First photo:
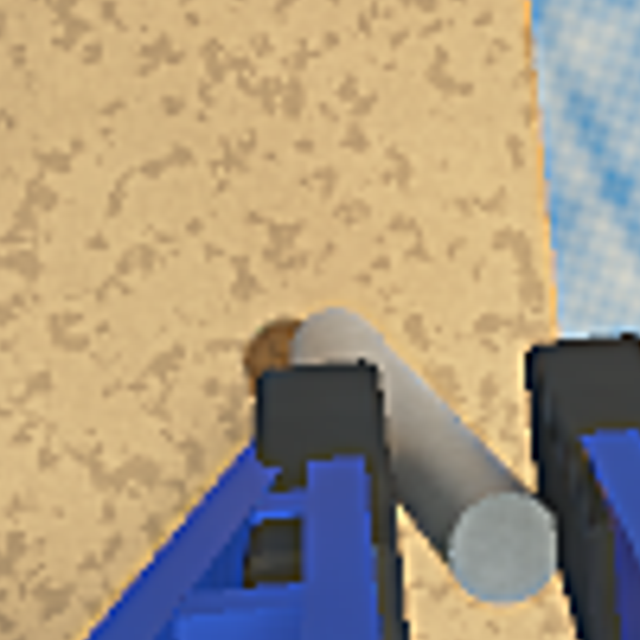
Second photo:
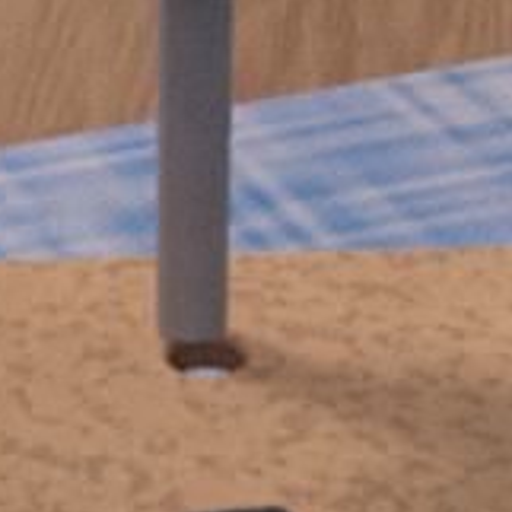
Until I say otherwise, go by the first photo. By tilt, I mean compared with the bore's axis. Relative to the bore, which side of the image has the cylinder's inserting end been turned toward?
Left
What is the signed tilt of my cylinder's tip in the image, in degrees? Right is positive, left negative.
-10°
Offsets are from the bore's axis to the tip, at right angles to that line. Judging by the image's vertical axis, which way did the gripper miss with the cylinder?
Up
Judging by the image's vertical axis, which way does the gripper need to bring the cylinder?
Down
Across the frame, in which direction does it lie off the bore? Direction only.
right
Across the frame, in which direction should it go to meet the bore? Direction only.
left
